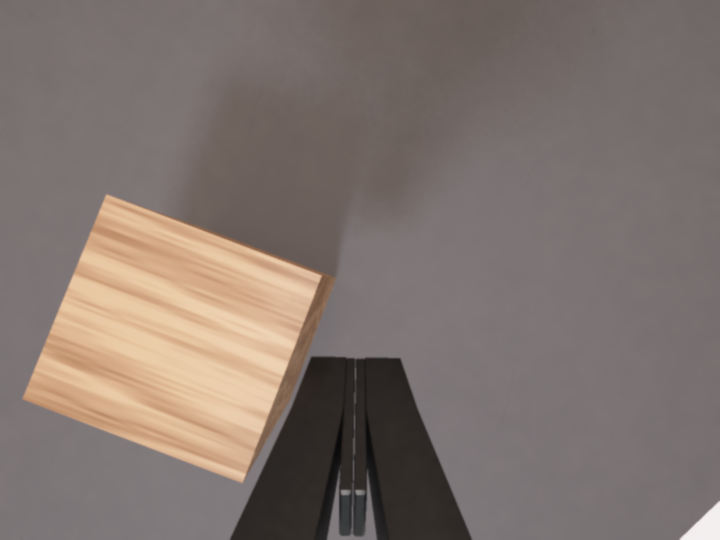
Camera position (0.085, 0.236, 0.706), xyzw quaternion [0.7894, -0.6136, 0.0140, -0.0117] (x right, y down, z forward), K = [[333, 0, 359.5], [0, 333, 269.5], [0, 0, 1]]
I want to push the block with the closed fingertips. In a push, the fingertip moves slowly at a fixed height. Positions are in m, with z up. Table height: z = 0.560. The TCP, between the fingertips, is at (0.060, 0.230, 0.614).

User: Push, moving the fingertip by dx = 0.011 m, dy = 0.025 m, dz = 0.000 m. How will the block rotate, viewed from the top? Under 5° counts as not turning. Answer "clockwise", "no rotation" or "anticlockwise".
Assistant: anticlockwise

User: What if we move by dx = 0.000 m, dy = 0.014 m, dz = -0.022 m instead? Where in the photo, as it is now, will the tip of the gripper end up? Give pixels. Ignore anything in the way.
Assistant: (316, 348)

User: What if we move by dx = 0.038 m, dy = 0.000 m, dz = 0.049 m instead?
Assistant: (425, 195)

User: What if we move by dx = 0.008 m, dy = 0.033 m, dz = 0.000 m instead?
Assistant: (244, 319)

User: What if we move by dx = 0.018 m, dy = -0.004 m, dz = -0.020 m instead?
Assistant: (381, 309)

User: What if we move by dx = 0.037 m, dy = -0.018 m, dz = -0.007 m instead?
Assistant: (444, 264)

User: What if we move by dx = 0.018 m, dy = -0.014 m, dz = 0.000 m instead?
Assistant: (419, 325)
